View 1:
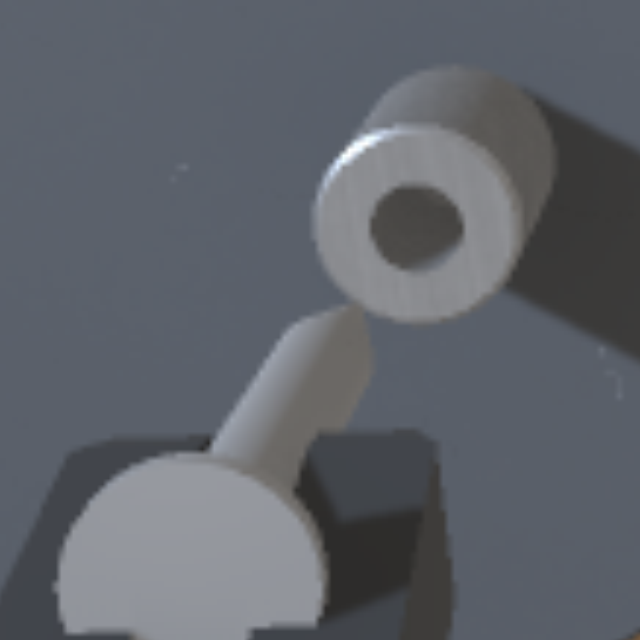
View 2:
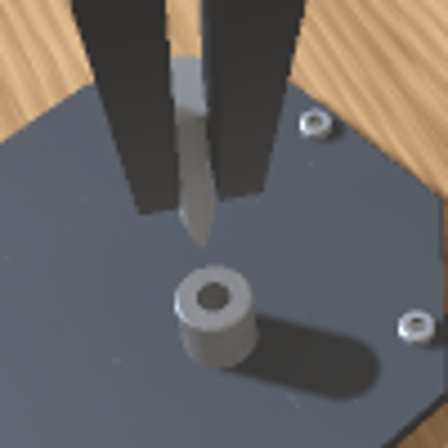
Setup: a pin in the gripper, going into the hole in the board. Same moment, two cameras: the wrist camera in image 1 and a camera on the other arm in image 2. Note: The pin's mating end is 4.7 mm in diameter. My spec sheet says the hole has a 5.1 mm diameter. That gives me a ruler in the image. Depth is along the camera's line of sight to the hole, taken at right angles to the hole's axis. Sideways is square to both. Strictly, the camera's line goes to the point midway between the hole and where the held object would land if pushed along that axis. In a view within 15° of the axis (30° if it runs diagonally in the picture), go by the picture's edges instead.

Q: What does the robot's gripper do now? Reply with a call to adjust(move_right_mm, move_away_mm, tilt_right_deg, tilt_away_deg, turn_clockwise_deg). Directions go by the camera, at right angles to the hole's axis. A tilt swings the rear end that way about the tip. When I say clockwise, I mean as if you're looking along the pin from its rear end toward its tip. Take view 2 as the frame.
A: adjust(0.4, -0.4, -1, -2, 0)
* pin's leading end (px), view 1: (355, 308)
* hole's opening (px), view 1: (416, 228)
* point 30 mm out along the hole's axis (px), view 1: (269, 474)
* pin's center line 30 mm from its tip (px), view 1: (191, 585)
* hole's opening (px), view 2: (213, 296)
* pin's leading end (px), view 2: (202, 246)
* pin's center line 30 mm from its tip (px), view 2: (181, 88)
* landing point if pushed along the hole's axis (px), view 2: (210, 295)
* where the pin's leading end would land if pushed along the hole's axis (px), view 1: (409, 221)
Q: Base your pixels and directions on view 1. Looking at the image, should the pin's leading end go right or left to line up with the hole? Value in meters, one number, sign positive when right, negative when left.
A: 0.001
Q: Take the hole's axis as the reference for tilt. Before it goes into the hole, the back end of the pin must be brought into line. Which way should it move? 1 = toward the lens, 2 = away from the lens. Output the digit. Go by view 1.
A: 2
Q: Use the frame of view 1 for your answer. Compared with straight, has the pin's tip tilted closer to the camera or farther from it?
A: Farther from the camera.
